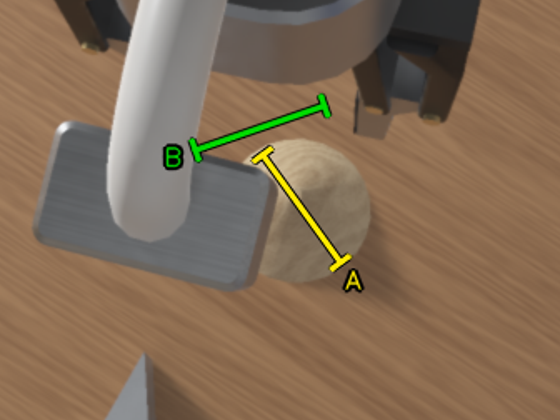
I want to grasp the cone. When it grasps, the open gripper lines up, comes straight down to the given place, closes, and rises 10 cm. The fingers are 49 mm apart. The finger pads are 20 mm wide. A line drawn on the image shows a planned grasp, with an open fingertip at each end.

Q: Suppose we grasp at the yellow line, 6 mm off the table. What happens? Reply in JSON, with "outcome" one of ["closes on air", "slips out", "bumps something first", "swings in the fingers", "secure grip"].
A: {"outcome": "slips out"}
